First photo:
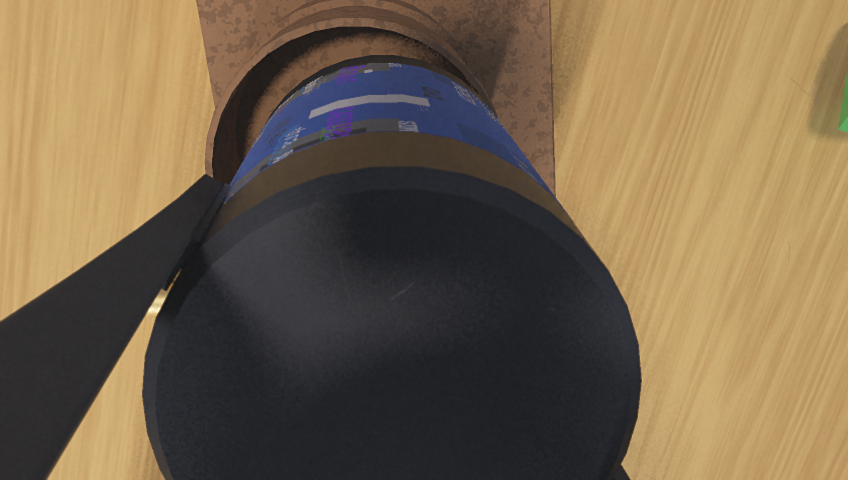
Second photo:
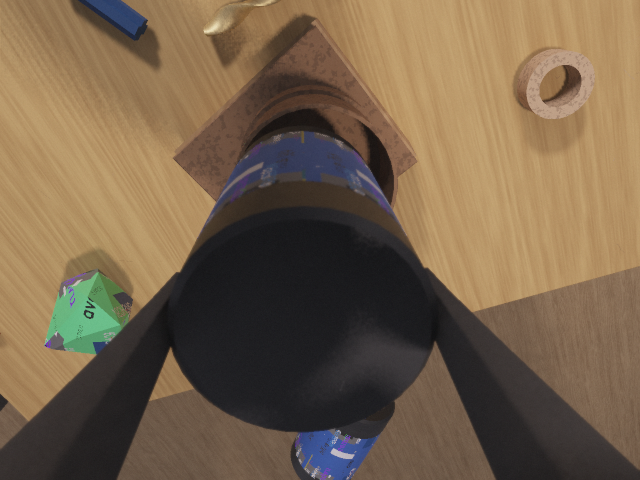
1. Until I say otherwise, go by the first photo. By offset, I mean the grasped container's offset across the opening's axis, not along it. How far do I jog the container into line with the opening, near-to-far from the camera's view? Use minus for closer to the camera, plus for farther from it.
-1.7 mm
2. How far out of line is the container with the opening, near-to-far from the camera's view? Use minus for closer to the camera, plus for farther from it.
+1.7 mm
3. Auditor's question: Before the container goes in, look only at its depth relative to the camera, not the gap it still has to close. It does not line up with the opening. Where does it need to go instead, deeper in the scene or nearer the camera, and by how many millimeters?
Nearer the camera, 1.7 mm
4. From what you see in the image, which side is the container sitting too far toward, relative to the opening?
The right
